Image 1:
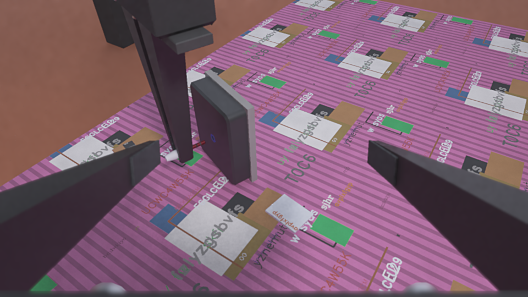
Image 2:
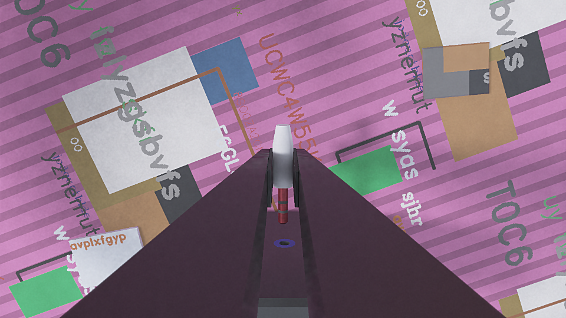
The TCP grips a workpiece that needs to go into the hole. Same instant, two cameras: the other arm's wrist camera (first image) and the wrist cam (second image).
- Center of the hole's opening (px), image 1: (212, 138)
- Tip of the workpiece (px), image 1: (204, 141)
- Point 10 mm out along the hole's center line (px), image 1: (202, 142)
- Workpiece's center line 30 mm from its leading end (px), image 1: (172, 156)
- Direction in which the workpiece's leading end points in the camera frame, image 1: [0.82, -0.40, 0.41]
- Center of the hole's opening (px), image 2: (284, 243)
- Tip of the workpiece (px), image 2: (282, 222)
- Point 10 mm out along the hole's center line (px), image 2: (284, 217)
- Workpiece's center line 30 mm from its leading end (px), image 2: (283, 141)
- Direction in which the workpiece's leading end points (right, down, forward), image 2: [0.00, 0.98, 0.22]
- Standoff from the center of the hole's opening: 8.1 mm
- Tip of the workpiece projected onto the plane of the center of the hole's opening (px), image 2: (282, 243)
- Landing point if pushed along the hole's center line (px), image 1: (213, 138)
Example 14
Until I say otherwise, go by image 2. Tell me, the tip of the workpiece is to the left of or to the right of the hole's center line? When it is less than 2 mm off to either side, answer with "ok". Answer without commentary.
ok
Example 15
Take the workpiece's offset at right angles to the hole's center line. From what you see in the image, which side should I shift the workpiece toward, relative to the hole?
The right
